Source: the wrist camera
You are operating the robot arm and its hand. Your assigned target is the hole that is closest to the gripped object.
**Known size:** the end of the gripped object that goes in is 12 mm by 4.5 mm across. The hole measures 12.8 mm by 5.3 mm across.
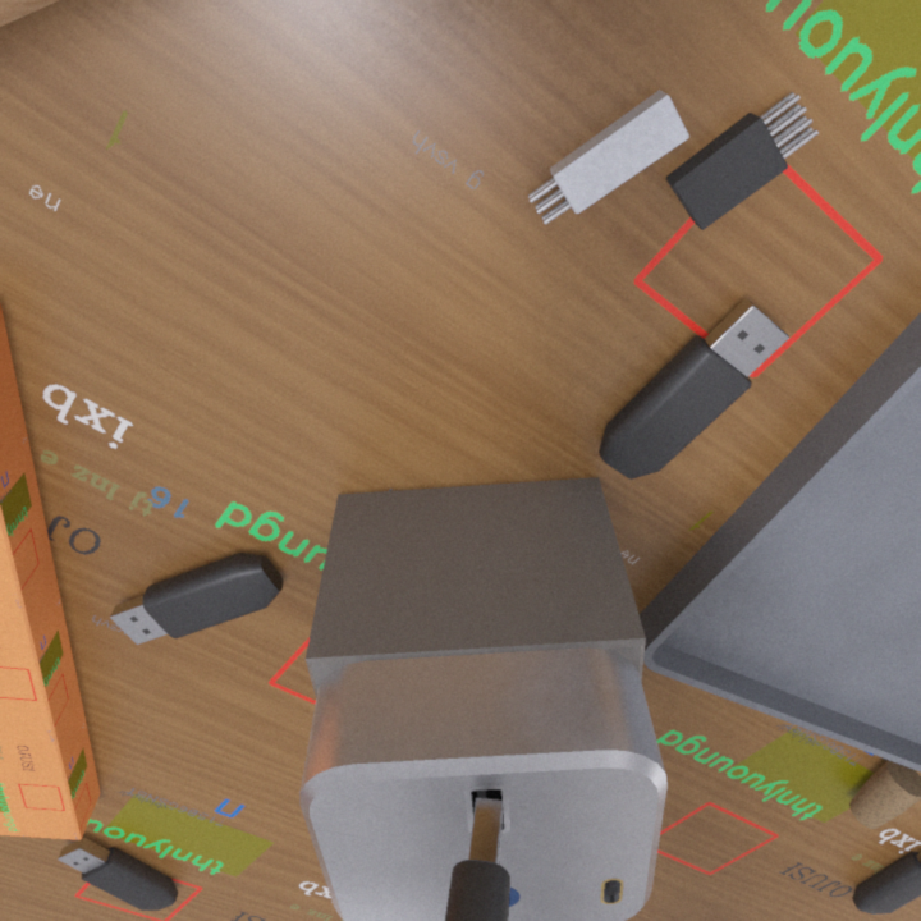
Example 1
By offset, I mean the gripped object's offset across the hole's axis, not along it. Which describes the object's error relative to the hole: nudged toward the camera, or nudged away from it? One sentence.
It's nudged toward the camera.
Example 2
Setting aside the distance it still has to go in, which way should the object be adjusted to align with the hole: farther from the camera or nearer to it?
Farther
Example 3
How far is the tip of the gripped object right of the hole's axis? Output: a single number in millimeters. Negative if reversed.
+0.1
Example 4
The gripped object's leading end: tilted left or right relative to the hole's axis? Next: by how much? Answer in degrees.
8° right
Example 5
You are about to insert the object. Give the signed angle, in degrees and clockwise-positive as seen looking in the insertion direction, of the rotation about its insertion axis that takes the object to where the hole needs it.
-4°
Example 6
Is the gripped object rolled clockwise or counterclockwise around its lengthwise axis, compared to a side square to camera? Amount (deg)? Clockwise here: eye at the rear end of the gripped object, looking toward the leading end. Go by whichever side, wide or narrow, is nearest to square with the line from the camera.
3° counterclockwise
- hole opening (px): (488, 810)
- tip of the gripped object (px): (489, 821)
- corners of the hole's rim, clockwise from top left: (470, 790), (501, 788), (504, 830), (475, 831)
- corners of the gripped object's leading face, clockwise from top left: (476, 796), (503, 799), (501, 845), (475, 841)
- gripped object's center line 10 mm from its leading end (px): (482, 878)
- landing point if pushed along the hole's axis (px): (488, 807)
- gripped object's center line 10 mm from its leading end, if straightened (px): (492, 882)
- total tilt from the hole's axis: 10°
